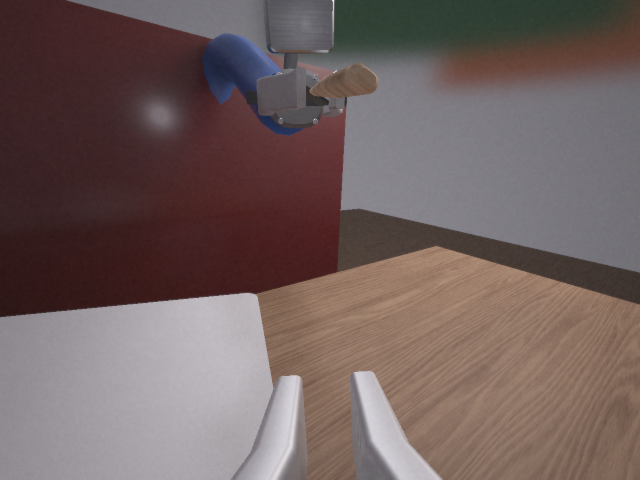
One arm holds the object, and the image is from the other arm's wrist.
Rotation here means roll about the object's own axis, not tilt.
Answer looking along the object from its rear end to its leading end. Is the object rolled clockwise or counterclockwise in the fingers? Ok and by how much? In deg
29 degrees counterclockwise
